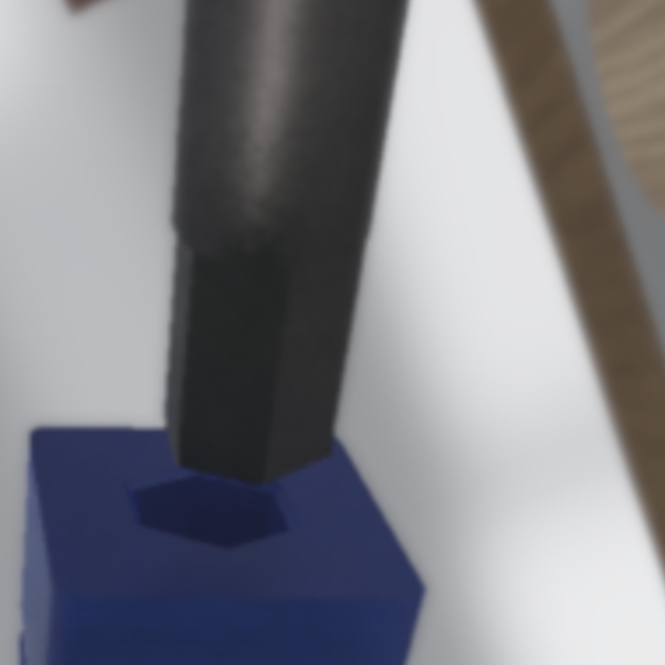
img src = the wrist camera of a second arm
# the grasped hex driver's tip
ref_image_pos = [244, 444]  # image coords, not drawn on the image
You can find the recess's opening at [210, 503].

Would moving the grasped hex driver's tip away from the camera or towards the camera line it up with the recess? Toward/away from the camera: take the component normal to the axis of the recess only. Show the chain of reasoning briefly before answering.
Tip at [244, 444], recess at [210, 503]
Gap along the axis ≈ 4.5 mm
Pushed straight in, it lands at [230, 534]
Its miss has a component of 28.5 px towards the camera
Scale that way ≈ 9.43 px/mm
Offset = 28.5 / 9.43 = 3.0 mm
Final answer: away

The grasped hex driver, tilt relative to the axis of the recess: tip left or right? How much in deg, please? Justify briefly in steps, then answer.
Tip at [244, 444]
10 mm back along its center line: [270, 223]
If it were straight, that would be at [279, 212]
The difference has a component of 8.0 px left
At about 25.18 px/mm, that's 8.0 / 25.18 = 0.3 mm
Its tail end leans asin(0.3 / 10) = 2° that way, so its tip points right
Final answer: 2 deg right

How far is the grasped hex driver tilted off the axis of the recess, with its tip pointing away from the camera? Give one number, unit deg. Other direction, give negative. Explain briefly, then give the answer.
If it were straight, the grasped hex driver would be seen about 67° from end-on
It's seen about 59° from end-on
Its tail end leans 67 - 59 = 8° towards the camera, so its tip points away from the camera
Final answer: 8

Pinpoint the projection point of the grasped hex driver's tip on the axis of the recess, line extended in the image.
[223, 415]
